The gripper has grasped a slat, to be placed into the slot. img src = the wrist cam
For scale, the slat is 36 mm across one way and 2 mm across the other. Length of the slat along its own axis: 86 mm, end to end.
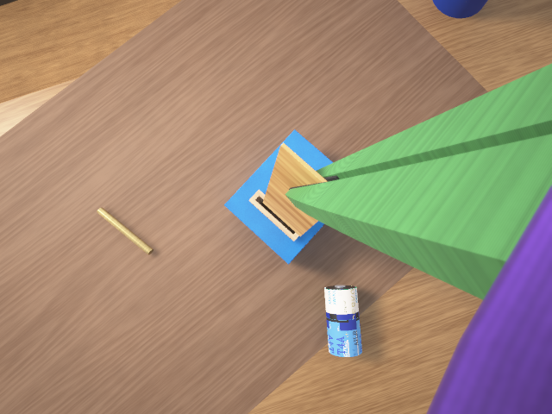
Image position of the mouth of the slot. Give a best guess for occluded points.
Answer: (276, 215)
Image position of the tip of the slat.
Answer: (282, 218)
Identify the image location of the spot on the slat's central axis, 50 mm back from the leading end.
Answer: (296, 196)
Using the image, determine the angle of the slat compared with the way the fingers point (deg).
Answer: 22 degrees
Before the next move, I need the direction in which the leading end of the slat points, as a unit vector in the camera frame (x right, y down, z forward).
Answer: [-0.13, 0.27, 0.95]
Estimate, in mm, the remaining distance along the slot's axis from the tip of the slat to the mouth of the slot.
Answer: Hard to tell when looking along the axis: roughly 0 to 16 mm. A side view would help.
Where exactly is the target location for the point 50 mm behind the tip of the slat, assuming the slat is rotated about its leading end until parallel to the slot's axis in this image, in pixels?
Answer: (282, 209)
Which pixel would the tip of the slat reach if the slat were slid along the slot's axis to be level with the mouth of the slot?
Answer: (282, 219)
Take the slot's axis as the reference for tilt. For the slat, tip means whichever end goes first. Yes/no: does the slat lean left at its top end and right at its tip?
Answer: no
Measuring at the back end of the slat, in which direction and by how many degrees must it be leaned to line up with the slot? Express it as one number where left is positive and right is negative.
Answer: +9°
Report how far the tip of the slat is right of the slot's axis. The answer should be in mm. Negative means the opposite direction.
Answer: +4.3
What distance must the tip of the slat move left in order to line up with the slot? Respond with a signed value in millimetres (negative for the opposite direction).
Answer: +4.3
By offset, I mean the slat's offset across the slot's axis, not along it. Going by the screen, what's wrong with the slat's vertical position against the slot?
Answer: It's low
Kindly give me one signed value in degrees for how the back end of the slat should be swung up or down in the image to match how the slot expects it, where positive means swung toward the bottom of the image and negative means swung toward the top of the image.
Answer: +9°
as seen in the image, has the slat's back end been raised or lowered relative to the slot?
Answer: it's been raised.
